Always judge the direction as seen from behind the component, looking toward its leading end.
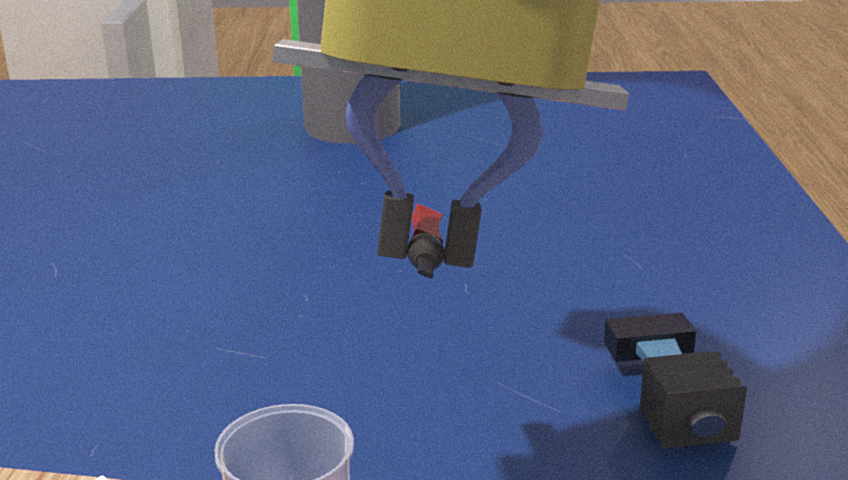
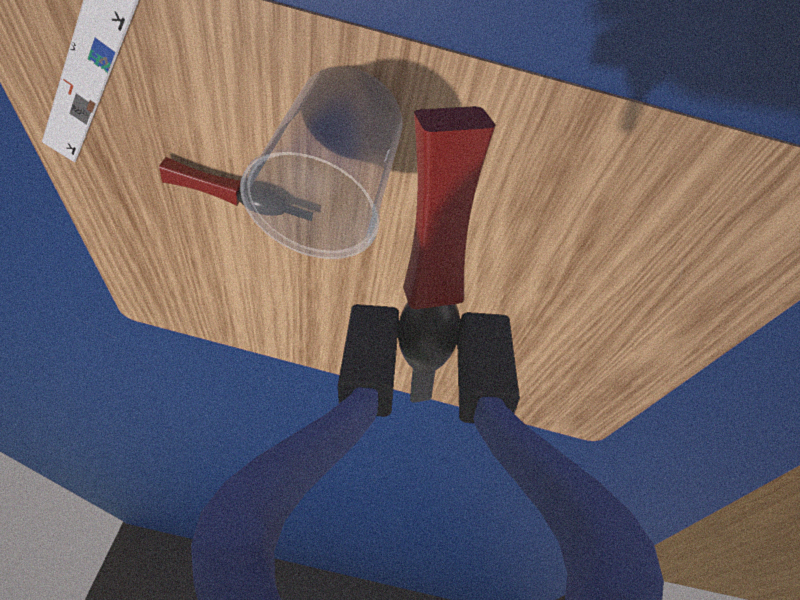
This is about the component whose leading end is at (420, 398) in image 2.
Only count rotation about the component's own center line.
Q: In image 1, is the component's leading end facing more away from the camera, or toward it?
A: toward
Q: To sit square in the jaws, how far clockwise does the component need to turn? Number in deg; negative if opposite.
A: 16
